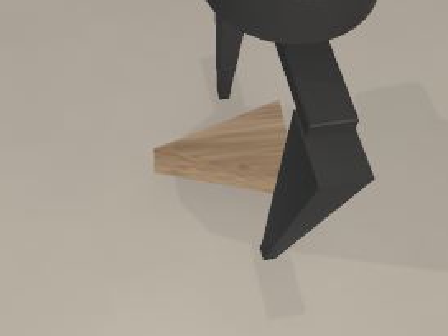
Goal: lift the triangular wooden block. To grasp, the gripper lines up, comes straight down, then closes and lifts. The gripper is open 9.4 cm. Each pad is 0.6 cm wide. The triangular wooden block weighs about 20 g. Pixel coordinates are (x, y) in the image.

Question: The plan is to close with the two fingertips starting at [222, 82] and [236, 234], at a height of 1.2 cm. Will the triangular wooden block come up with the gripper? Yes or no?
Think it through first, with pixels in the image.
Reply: Way in: clear.
The fingers overlap it by 0.9 cm from their tips.
Width at the pads: 2.7 cm
Once gripped, the pads press on it about 20° from head-on.
Weight: about 20 g
Center of mass: [240, 152], 0.6 cm horizontally from the middle of where it's gripped
The pads can hold that.
Answer: Yes
